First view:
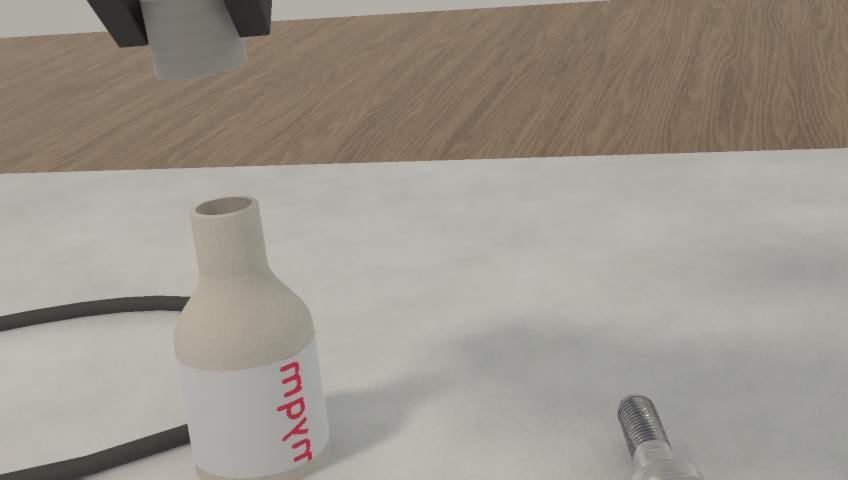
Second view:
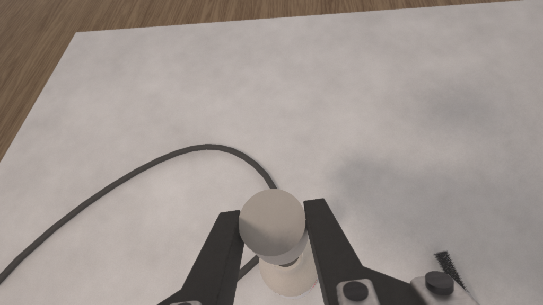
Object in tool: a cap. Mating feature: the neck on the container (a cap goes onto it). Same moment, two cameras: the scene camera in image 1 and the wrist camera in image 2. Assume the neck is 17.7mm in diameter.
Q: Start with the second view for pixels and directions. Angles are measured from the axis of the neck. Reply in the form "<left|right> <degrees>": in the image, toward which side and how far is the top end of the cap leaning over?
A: left 3
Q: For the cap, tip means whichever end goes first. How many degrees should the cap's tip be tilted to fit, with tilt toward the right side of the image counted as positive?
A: -3°
